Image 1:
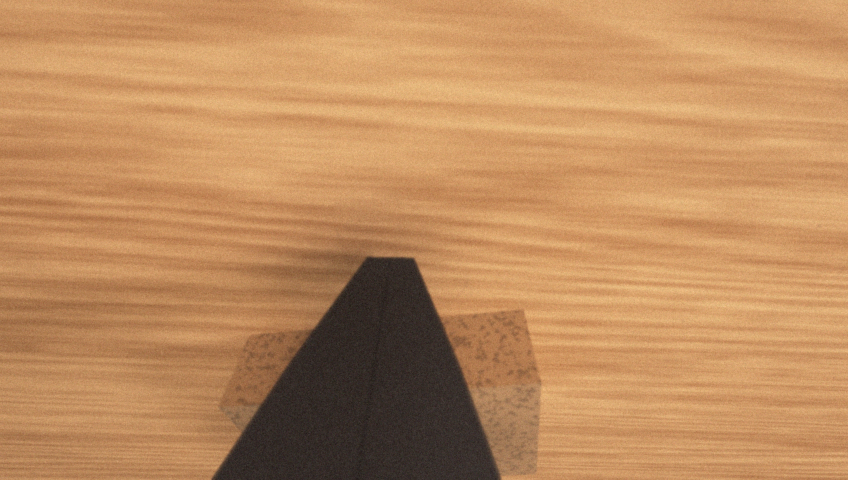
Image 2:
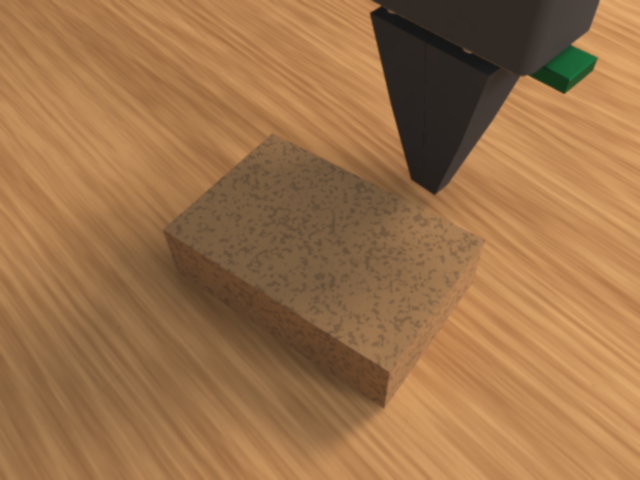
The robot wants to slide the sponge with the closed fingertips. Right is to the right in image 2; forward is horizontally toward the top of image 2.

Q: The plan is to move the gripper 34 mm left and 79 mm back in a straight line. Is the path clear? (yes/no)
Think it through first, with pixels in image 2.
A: Path of the gripper's tip: [428, 184] to [362, 332]
Height above the table: 7 mm to 7 mm
After 25 mm, a finger hits the sponge at [429, 212].
Answer: no
